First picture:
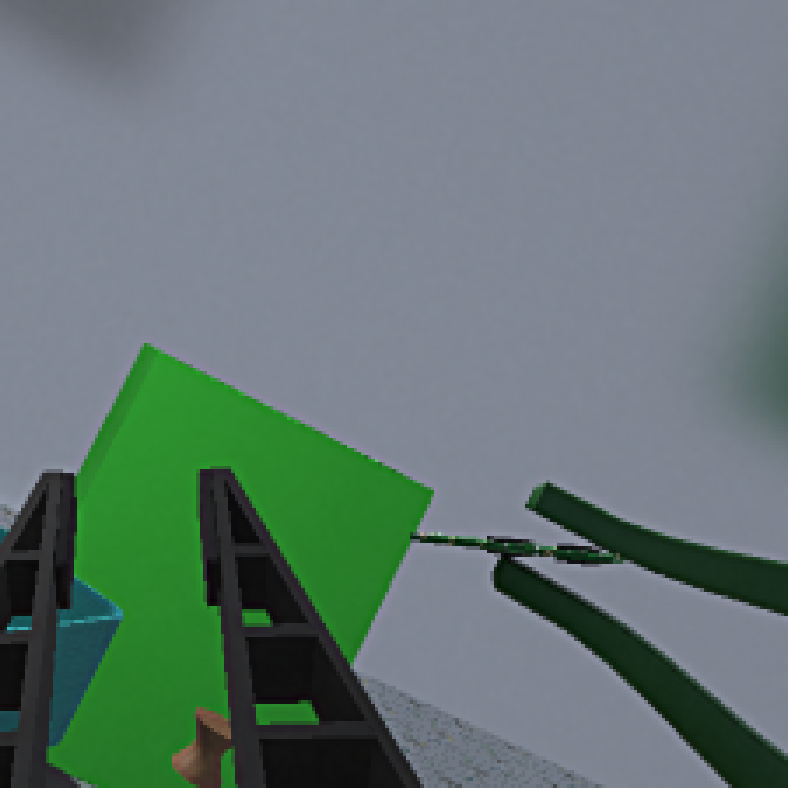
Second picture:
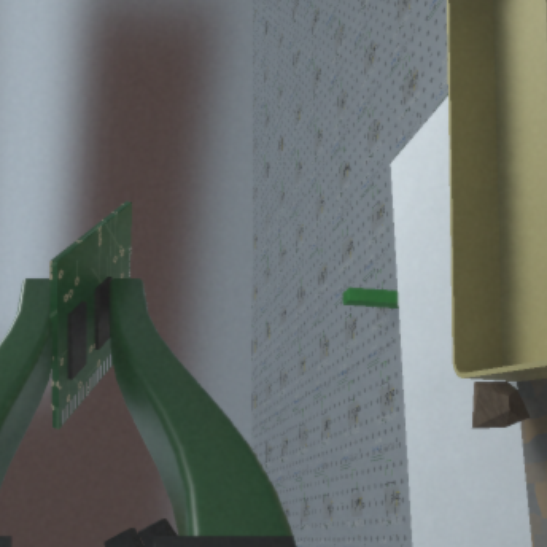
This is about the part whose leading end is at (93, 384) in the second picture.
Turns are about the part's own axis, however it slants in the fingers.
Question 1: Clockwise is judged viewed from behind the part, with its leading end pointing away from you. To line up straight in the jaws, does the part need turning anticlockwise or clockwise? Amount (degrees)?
anticlockwise, 24 degrees
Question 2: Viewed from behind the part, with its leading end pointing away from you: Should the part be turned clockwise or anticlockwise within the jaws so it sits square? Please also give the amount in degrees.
anticlockwise, 24 degrees
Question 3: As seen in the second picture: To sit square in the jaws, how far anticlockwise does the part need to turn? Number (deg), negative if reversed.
24
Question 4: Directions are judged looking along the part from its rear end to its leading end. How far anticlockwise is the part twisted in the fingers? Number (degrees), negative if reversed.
-24
